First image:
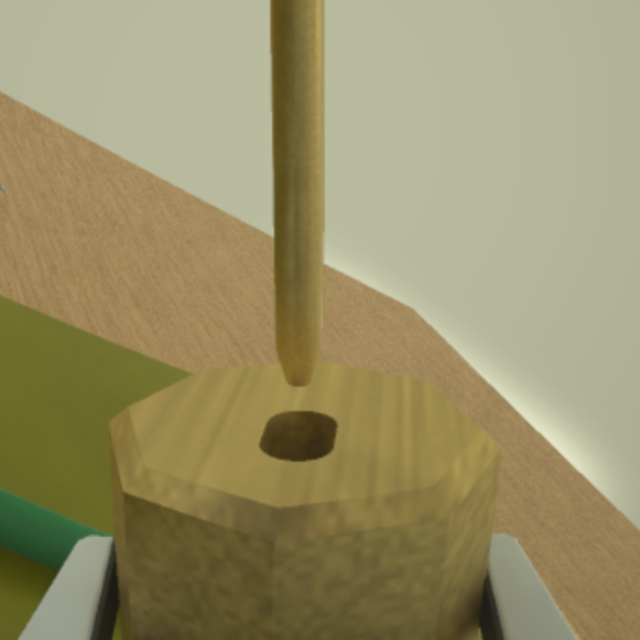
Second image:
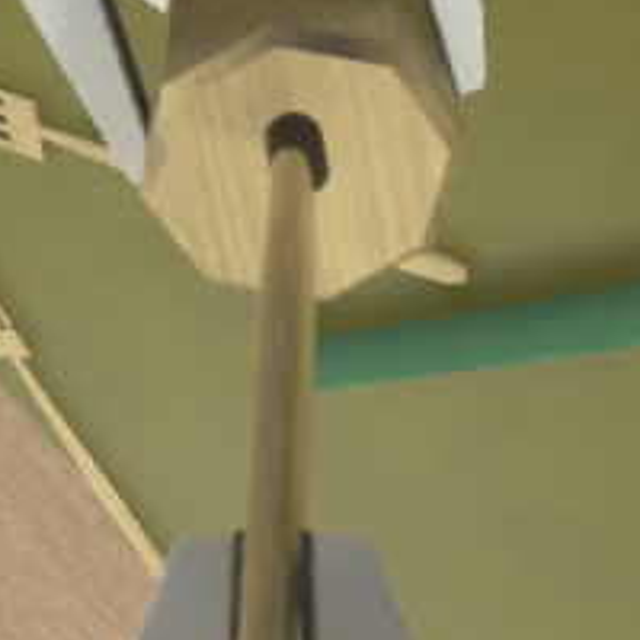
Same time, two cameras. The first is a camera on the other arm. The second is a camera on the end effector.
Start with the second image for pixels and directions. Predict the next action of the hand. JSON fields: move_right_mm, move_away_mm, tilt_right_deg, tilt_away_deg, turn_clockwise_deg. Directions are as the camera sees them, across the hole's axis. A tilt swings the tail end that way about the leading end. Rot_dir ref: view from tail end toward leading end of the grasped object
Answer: {"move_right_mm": 0.3, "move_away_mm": 1.8, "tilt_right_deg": 2, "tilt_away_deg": 12, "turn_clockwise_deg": 2}
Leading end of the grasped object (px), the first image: (300, 371)
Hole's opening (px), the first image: (299, 434)
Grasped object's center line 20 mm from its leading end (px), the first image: (299, 159)
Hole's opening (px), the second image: (296, 155)
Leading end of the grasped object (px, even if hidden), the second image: (294, 173)
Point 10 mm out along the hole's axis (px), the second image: (299, 200)
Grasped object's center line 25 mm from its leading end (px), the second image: (290, 256)
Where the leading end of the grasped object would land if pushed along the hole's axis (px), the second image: (293, 141)
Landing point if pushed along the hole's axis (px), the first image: (298, 442)
